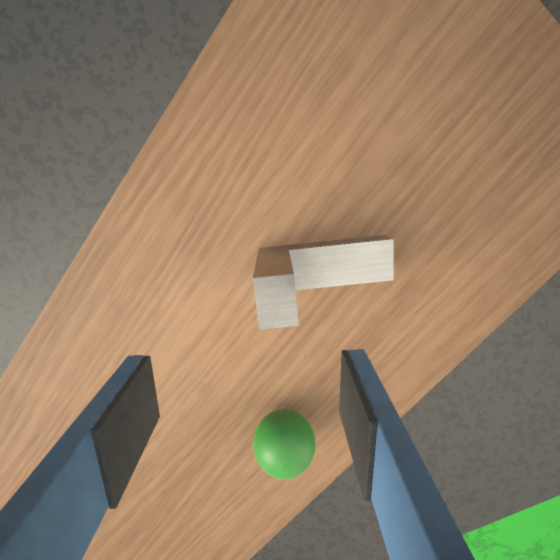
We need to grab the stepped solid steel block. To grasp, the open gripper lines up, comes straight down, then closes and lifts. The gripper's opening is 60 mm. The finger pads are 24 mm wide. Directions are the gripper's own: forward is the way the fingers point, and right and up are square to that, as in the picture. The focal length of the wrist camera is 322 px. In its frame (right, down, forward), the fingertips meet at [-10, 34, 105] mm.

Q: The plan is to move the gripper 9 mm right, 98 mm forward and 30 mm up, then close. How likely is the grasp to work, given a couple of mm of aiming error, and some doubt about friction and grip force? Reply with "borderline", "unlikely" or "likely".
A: borderline

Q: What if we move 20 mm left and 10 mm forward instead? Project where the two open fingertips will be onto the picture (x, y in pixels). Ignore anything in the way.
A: [108, 371] and [278, 366]

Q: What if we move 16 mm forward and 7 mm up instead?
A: [168, 341] and [332, 337]
